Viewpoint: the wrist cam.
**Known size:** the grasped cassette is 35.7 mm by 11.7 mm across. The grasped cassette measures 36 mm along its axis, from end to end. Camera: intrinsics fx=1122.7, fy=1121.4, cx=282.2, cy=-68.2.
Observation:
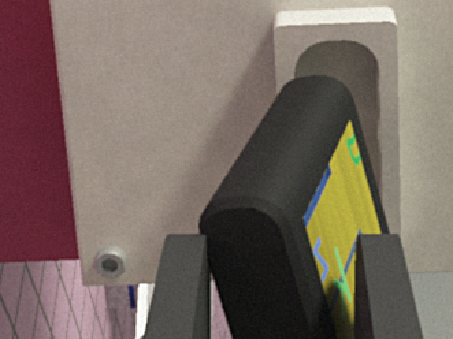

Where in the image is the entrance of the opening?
(339, 149)

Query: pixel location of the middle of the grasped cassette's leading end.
(339, 183)

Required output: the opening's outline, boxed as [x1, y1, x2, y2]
[294, 39, 382, 253]

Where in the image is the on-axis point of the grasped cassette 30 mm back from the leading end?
(285, 303)

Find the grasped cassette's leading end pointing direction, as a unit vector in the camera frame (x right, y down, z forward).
[0.27, -0.29, 0.92]

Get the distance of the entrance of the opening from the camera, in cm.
17.9 cm

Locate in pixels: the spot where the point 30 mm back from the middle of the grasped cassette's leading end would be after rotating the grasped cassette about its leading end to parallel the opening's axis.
(351, 307)

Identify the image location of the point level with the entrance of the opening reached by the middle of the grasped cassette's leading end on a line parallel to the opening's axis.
(336, 150)

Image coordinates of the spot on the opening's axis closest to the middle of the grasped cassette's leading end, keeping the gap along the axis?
(343, 182)

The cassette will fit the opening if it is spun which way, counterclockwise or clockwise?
clockwise

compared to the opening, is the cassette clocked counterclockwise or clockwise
counterclockwise

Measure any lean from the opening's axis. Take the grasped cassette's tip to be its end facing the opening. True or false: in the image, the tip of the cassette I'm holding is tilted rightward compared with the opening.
True

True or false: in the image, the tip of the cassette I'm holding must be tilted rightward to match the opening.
False

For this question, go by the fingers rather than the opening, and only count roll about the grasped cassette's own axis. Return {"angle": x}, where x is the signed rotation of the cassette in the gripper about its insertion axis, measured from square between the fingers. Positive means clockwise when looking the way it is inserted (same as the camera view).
{"angle": -15.5}

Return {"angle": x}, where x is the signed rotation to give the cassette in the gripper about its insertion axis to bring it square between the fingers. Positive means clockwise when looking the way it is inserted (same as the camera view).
{"angle": 15.5}
